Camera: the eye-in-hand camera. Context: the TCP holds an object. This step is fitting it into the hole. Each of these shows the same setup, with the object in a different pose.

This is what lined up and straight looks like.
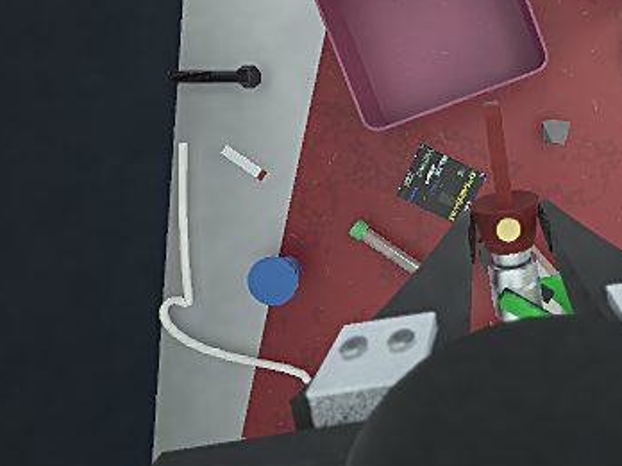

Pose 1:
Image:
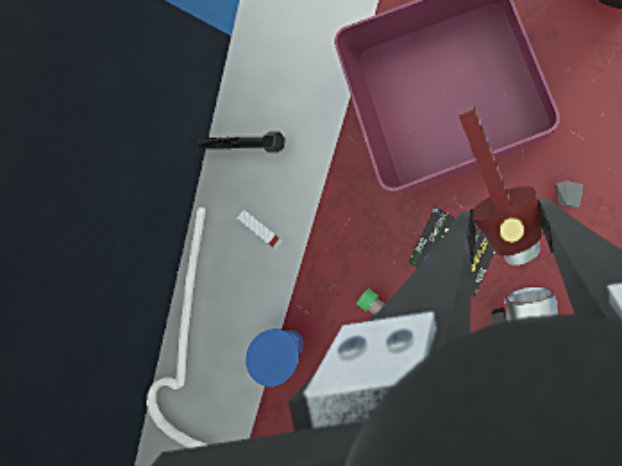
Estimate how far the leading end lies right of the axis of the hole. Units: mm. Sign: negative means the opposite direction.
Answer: 0

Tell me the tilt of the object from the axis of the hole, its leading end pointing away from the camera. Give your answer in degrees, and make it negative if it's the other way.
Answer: +14
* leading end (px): (523, 254)
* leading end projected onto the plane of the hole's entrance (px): (528, 291)

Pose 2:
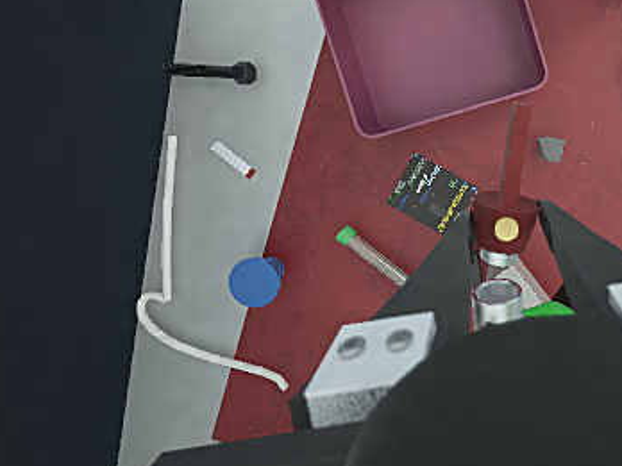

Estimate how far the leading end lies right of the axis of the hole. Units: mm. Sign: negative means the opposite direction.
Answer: +2

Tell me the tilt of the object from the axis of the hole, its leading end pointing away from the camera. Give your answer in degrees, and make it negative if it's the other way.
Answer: -1
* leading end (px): (498, 258)
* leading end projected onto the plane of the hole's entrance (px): (500, 284)

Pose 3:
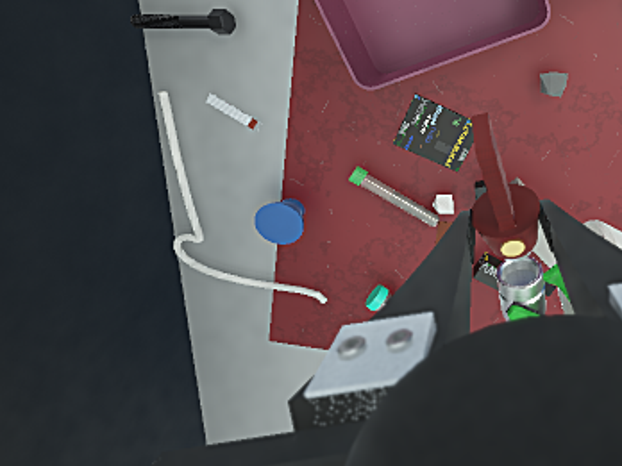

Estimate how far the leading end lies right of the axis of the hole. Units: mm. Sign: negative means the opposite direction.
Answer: 0

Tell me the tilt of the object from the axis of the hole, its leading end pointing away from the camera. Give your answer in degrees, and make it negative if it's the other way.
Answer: +12
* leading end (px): (516, 247)
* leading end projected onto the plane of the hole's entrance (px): (518, 267)

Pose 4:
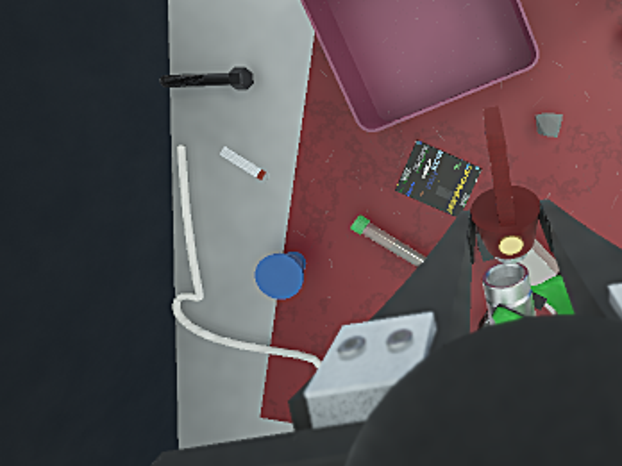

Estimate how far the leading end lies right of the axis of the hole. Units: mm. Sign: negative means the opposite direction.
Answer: +4

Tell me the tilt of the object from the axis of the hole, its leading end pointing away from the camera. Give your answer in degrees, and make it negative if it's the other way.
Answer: +18
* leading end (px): (511, 250)
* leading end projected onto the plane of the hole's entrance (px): (515, 273)

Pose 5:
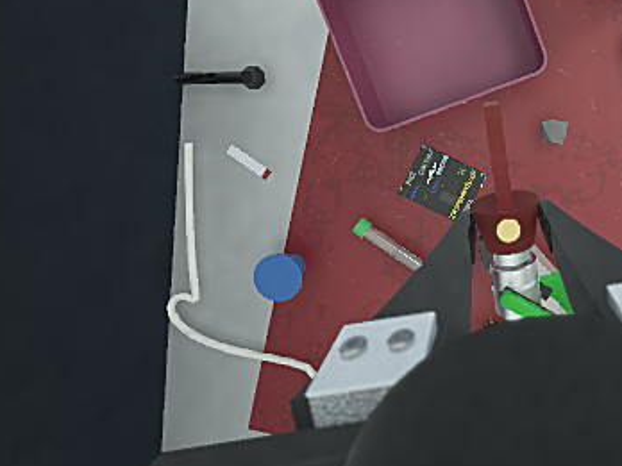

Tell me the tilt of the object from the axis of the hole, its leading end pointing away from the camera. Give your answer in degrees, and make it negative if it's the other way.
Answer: 0
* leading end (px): (511, 257)
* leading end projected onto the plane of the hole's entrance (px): (513, 267)

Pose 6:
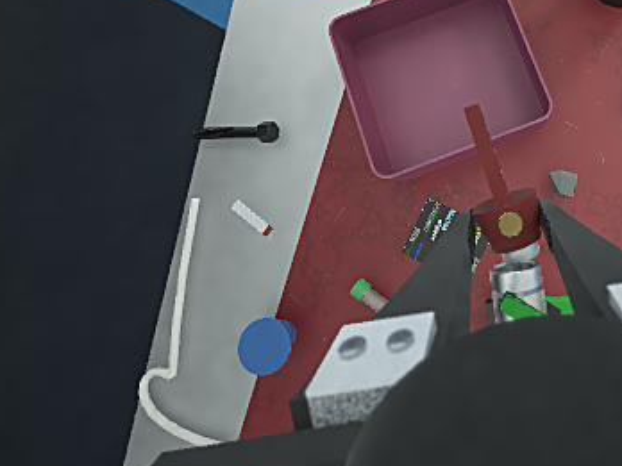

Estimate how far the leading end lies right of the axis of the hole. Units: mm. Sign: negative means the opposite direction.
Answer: +4

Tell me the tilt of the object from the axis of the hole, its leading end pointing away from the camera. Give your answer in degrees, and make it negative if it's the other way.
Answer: +7
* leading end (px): (522, 256)
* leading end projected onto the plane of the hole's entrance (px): (523, 262)
